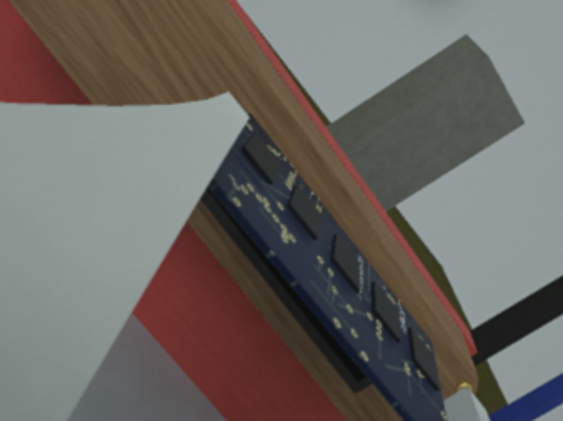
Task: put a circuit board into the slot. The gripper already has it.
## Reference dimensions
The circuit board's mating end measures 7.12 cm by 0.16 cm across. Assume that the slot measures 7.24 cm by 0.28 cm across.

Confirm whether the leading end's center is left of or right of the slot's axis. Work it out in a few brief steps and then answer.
Leading end at [343, 234], slot at [280, 274]
Gap along the axis ≈ 3.4 mm
Pushed straight in, it lands at [342, 228]
Its miss has a component of 57.6 px right
Scale that way ≈ 4.15 px/mm
Offset = 57.6 / 4.15 = 13.9 mm
Answer: Right
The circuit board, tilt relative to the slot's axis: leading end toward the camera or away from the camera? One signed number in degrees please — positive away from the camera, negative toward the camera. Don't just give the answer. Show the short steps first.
If it were straight, the circuit board would be seen about 23° from end-on
It's seen about 22° from end-on
Its back end leans 23 - 22 = 1° toward the camera, so its leading end points away from the camera
Answer: +1
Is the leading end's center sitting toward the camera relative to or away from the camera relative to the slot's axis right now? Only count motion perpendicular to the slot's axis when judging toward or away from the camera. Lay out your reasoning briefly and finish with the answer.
Leading end at [343, 234], slot at [280, 274]
Gap along the axis ≈ 3.4 mm
Pushed straight in, it lands at [342, 228]
Its miss has a component of 51.8 px toward the camera
Scale that way ≈ 3.81 px/mm
Offset = 51.8 / 3.81 = 13.6 mm
Answer: Toward
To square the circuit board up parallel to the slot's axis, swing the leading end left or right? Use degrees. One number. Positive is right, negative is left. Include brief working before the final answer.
Leading end at [343, 234]
30 mm back along its center line: [337, 295]
If it were straight, that would be at [343, 296]
The difference has a component of 6.6 px left
At about 5.32 px/mm, that's 6.6 / 5.32 = 1.2 mm
Its back end leans asin(1.2 / 30) = 2° that way, so its leading end points right
Answer: -2
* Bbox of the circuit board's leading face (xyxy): [248, 116, 428, 340]
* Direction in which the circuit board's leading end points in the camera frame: [0.00, -0.25, 0.97]
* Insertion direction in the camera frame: [-0.04, -0.26, 0.96]
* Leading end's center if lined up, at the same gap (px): [278, 281]
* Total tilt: 2°
